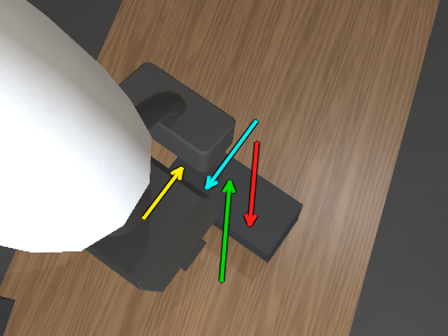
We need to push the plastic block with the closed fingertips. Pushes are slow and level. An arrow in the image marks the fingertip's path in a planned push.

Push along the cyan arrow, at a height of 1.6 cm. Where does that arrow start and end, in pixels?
From (255, 121) to (207, 187)

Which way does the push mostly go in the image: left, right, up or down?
down

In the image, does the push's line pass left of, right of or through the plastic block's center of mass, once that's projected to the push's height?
Left of it

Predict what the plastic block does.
It slides, and turns counterclockwise by about 25° (seen from above).
